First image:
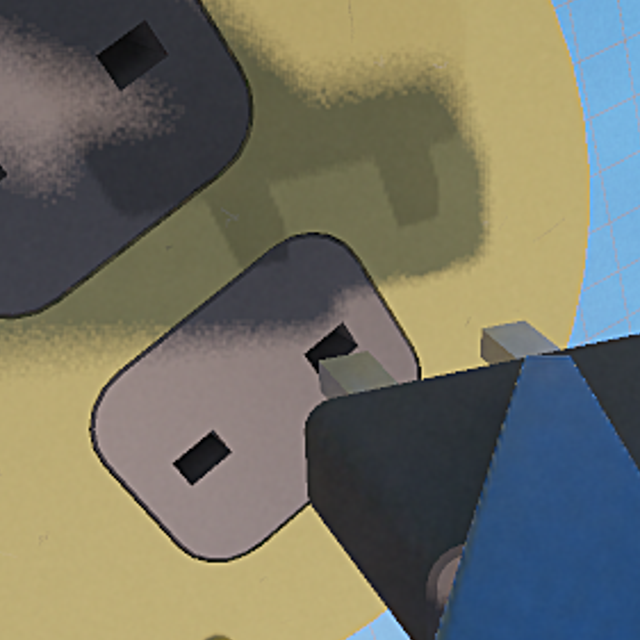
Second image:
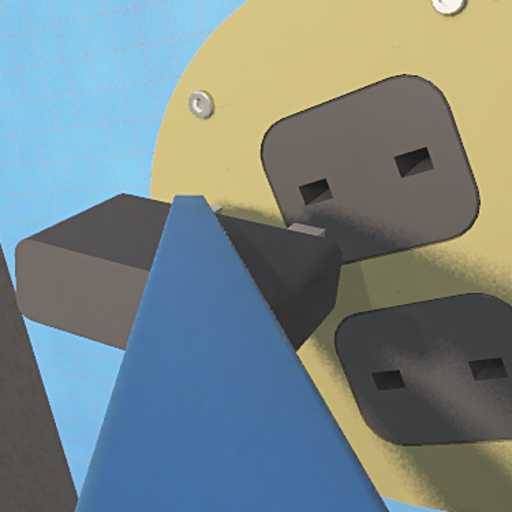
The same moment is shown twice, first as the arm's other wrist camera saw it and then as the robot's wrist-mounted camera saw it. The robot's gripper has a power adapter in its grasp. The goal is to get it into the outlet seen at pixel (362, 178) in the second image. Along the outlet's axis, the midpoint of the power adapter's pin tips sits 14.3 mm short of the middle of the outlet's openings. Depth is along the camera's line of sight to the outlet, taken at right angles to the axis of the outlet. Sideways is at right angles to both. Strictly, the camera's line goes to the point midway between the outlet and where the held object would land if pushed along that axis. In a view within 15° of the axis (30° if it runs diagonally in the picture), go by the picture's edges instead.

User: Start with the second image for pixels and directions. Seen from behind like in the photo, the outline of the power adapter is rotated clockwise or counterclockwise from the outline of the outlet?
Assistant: clockwise
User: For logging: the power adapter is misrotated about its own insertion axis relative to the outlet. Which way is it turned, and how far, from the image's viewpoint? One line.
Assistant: clockwise 28 degrees
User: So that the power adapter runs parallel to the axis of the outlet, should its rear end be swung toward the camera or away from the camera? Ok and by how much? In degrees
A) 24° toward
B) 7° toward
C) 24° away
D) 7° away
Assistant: D
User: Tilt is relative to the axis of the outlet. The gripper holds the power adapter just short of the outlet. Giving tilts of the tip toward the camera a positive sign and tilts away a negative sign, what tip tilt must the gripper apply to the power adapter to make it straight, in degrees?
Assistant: +7°
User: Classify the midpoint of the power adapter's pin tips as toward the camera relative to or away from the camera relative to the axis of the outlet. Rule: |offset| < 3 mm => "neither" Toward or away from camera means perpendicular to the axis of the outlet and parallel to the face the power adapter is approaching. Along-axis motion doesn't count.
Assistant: Away
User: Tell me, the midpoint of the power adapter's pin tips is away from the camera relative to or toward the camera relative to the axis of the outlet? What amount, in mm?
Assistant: 17 mm away
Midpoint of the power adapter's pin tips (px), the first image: (423, 352)
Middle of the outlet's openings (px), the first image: (267, 403)
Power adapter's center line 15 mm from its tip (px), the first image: (479, 405)
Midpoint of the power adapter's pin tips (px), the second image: (257, 223)
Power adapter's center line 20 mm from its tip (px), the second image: (214, 254)
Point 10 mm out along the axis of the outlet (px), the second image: (342, 194)
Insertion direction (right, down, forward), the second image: [0.56, -0.40, 0.72]
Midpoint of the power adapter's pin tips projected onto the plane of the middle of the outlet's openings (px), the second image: (289, 200)
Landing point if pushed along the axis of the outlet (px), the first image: (368, 318)
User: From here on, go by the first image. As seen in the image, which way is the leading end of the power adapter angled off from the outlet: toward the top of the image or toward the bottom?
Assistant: top
